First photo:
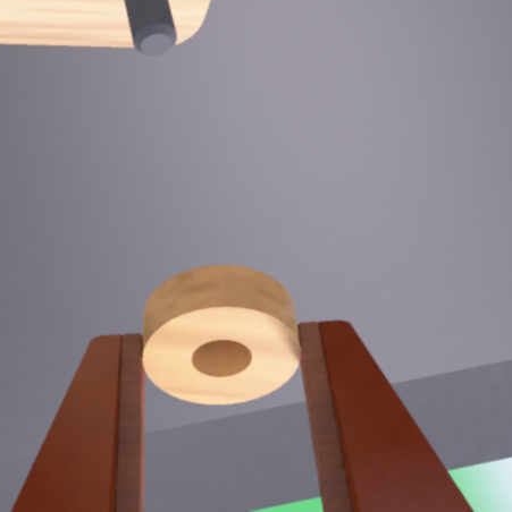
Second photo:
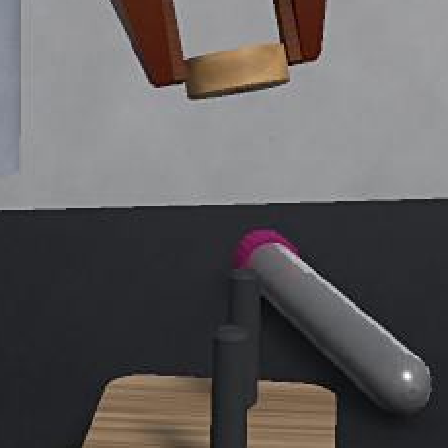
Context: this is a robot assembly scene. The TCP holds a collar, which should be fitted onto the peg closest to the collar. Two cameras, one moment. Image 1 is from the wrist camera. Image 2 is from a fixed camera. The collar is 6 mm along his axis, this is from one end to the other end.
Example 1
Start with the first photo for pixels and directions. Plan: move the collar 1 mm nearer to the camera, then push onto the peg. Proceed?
Not yet. Swing the collar's rear end 7° to the right and 17° further from the camera, pivoting on its leading end. Then make that move, and guide it straight on.
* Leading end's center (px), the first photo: (218, 315)
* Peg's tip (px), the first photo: (156, 44)
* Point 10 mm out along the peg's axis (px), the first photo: (168, 98)
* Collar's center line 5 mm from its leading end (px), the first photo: (221, 348)
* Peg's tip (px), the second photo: (231, 329)
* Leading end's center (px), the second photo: (239, 90)
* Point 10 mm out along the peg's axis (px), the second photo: (233, 274)
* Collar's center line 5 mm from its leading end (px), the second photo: (234, 62)
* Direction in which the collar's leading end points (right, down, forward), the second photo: [0.18, 0.98, -0.10]
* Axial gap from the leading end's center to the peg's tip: 43 mm
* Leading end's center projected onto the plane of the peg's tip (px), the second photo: (233, 331)
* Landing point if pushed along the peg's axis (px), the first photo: (157, 49)

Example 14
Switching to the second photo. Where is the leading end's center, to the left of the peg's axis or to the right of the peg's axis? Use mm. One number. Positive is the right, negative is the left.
0

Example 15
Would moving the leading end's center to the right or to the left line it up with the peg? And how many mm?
0 mm
